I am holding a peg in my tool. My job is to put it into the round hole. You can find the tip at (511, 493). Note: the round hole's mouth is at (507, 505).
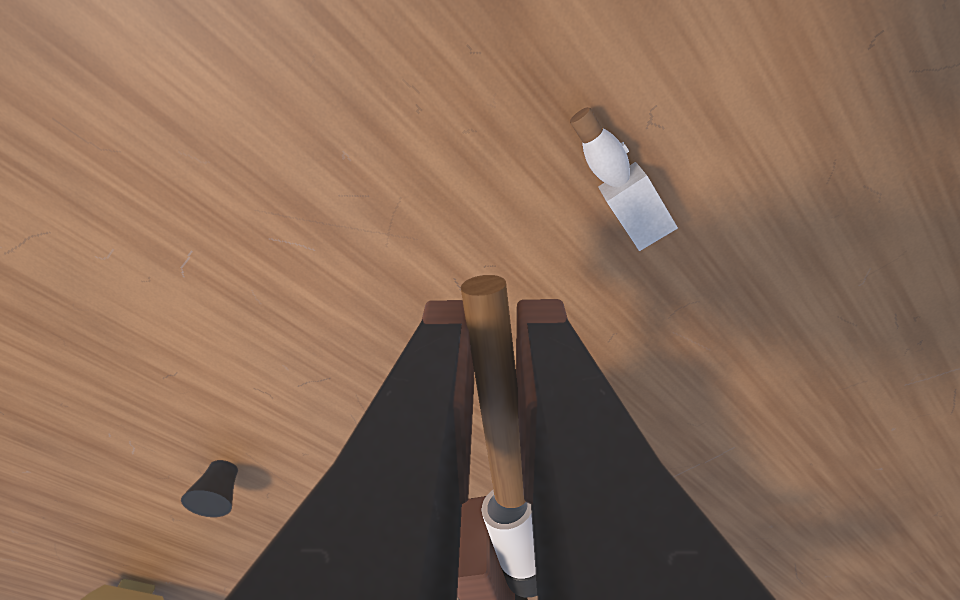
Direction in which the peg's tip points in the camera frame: [0.12, 0.88, 0.47]
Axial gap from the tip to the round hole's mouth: 3.5 mm
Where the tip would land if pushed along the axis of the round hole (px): (515, 504)
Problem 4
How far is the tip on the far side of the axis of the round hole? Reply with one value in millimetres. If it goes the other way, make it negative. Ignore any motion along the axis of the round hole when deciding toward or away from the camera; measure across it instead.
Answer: -0.4
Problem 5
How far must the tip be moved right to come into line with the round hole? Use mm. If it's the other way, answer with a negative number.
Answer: -1.6
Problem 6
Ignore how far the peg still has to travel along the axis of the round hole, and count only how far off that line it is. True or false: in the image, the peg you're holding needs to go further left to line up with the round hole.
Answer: True
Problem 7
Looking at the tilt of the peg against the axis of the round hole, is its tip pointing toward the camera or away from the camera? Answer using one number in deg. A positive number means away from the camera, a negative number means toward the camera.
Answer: 2
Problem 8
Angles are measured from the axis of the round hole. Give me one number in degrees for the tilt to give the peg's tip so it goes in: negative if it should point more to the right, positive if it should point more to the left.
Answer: -6°
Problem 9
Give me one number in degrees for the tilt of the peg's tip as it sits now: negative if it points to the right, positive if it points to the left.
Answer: +6°
